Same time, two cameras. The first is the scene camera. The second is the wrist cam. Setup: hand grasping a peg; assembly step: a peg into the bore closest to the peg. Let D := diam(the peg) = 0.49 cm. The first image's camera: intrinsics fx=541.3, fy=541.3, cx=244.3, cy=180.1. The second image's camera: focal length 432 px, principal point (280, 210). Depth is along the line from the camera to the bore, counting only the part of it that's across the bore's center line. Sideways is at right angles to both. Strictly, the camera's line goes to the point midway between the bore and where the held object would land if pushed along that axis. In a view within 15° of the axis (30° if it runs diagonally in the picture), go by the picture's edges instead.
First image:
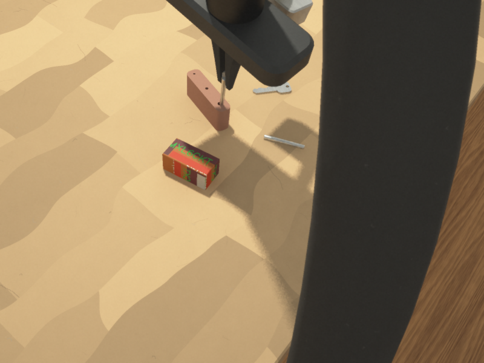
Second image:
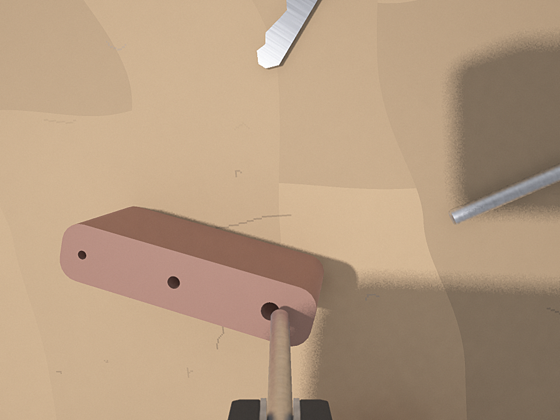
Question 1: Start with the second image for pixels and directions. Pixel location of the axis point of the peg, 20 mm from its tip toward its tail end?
(279, 366)
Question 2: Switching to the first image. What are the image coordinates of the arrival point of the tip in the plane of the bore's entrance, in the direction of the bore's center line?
(221, 105)
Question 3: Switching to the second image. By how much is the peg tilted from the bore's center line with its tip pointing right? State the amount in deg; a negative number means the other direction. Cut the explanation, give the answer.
-12
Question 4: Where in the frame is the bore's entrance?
(270, 311)
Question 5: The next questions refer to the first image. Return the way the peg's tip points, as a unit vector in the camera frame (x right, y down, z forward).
[-0.10, 0.42, 0.90]
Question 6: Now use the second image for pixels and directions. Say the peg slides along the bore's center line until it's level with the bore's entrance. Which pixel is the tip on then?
(281, 313)
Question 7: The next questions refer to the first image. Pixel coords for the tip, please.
(221, 103)
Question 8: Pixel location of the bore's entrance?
(219, 103)
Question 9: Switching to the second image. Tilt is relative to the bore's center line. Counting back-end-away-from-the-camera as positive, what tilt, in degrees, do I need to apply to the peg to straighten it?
-4 degrees
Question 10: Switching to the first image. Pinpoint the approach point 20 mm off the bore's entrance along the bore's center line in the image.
(220, 90)
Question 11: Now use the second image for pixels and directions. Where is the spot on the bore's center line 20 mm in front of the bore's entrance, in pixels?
(253, 346)
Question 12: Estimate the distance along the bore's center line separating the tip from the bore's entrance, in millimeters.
2.2
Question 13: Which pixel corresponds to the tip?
(279, 316)
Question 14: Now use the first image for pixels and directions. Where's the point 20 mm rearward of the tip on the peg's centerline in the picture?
(222, 93)
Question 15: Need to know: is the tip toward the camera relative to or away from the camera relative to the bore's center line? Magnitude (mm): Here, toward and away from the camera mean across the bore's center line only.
2.2 mm toward
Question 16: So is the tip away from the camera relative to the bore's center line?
no
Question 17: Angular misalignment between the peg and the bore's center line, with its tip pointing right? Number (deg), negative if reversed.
-1
